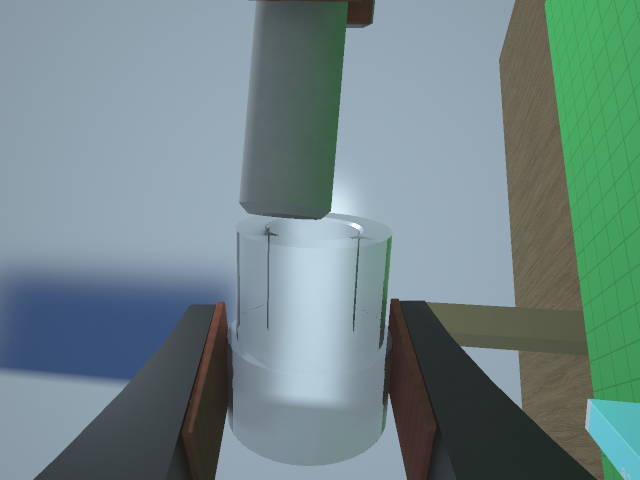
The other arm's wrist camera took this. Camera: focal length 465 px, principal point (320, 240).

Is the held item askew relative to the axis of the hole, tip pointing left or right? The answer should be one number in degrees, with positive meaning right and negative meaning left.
-3
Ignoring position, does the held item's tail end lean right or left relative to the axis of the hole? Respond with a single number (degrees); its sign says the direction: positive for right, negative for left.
+3
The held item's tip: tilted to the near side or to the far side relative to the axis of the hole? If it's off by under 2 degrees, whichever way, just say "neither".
near side
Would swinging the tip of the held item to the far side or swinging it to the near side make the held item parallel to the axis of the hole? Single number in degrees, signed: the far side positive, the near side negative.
+15
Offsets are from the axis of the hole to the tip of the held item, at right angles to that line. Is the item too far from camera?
No
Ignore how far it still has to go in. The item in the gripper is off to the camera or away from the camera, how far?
To the camera, 2.7 mm.
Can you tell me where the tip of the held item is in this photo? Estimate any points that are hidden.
(284, 216)
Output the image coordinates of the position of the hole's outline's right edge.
(359, 228)
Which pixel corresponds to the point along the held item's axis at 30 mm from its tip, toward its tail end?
(301, 13)
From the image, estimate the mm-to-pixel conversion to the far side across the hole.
1.5
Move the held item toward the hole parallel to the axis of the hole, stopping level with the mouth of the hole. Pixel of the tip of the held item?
(284, 230)
